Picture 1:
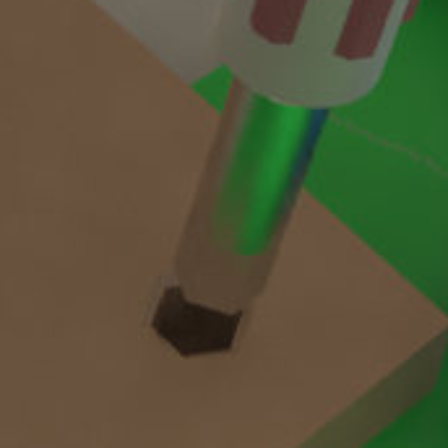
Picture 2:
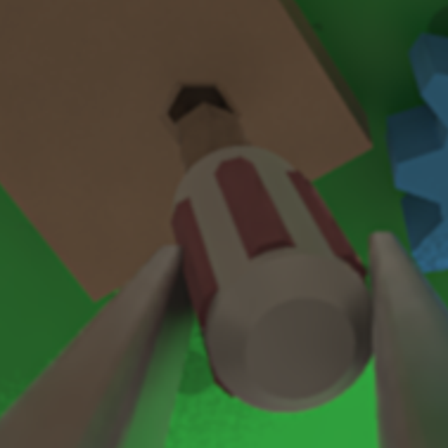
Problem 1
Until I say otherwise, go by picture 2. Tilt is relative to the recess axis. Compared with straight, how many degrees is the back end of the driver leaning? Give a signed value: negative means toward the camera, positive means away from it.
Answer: -7.7°
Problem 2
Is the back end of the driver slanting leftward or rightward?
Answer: It slants rightward.
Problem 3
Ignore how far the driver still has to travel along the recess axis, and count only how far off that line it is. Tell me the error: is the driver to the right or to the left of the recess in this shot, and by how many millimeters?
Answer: To the right, 1 millimeter
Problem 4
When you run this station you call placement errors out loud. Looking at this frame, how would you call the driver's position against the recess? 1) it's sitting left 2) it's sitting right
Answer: 2
